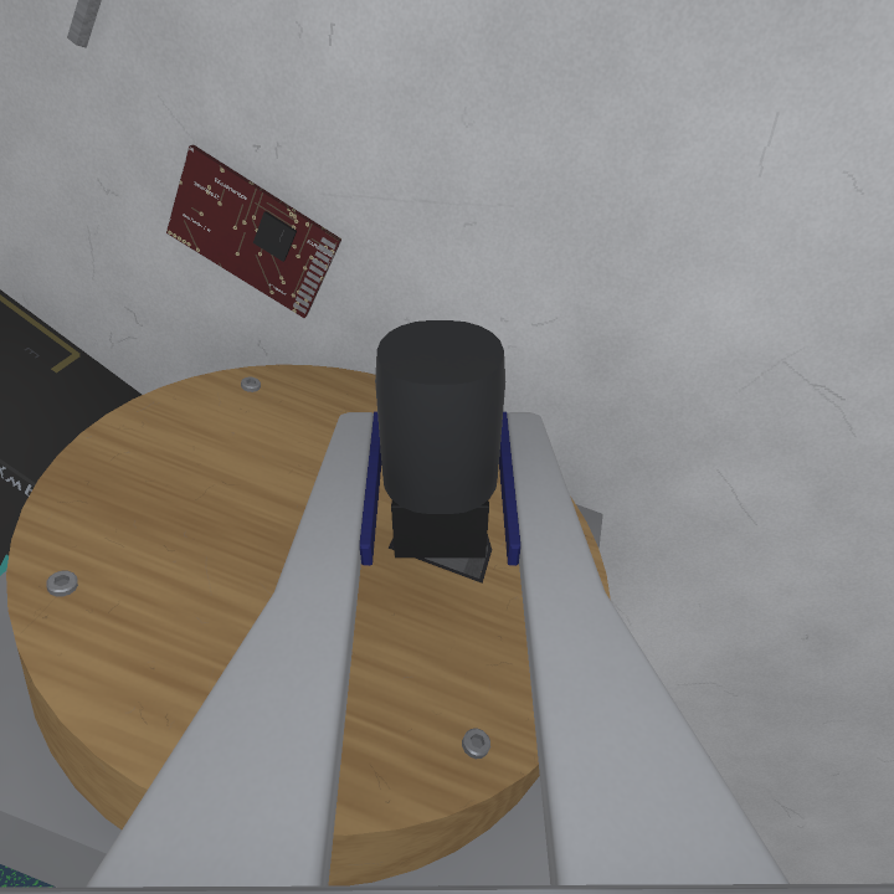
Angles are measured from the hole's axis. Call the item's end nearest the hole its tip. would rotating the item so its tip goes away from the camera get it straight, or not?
no

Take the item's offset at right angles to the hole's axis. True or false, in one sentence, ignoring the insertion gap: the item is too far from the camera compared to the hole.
False, it is not too far from the camera.

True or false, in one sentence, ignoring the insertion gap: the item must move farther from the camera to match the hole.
True, it must move farther from the camera.

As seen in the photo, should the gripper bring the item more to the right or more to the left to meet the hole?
It should bring it more to the right.

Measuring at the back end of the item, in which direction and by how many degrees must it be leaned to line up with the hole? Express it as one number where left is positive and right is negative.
-12°

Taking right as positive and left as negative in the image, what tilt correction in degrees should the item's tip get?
-12°

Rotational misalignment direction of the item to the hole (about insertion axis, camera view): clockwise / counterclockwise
counterclockwise
